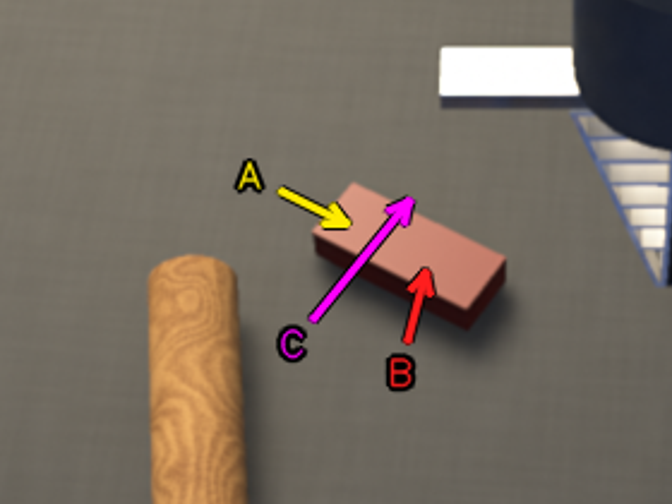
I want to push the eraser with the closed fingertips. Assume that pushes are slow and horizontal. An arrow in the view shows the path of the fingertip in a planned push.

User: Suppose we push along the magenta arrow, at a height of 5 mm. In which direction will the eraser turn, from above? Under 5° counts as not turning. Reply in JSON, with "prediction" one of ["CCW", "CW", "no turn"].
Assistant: {"prediction": "CW"}
